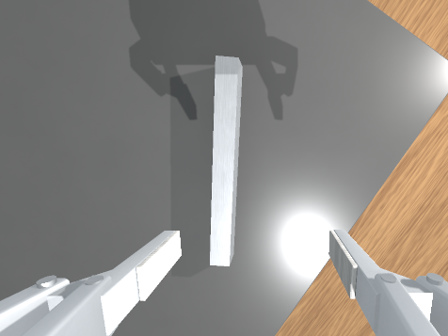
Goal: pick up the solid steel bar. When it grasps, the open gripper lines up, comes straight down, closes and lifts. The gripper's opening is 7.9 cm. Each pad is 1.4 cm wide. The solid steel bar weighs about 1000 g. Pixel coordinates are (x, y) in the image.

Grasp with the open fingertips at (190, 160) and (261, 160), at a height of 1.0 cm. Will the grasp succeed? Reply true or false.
true
